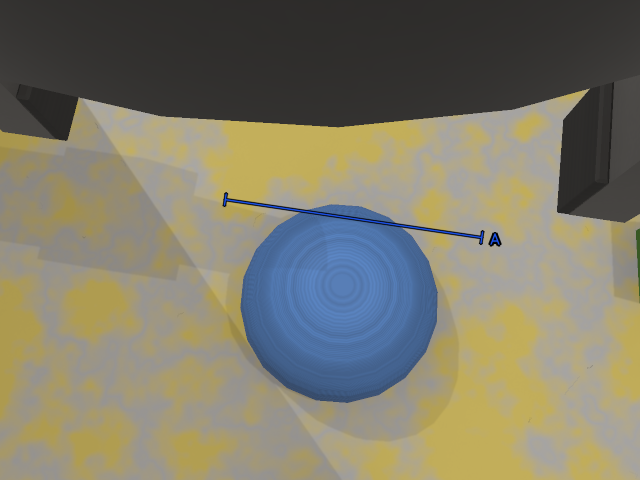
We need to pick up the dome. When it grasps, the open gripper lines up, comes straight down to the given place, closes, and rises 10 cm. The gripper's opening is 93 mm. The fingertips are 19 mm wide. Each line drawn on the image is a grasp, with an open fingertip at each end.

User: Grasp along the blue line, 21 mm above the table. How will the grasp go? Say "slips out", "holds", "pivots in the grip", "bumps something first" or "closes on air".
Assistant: slips out
